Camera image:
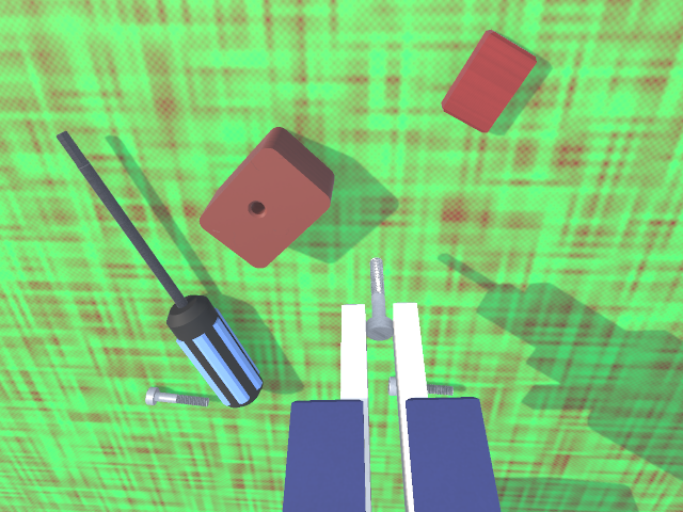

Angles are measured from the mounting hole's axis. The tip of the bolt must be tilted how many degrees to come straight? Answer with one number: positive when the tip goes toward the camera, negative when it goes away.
-14°
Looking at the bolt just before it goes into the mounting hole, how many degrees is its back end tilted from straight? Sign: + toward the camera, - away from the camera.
-14°
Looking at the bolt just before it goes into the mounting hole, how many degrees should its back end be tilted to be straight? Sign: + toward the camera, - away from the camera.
+14°
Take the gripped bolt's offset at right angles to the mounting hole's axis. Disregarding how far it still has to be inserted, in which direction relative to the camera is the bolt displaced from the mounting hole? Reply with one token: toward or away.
away
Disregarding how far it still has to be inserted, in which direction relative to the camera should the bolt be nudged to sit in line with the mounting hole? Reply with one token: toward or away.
toward
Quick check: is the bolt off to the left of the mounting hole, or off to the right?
It's off to the right.
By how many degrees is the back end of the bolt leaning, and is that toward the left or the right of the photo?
5°, toward the right.
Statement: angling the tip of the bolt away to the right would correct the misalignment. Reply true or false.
true
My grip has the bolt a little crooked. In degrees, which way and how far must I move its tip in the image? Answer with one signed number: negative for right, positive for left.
-5°
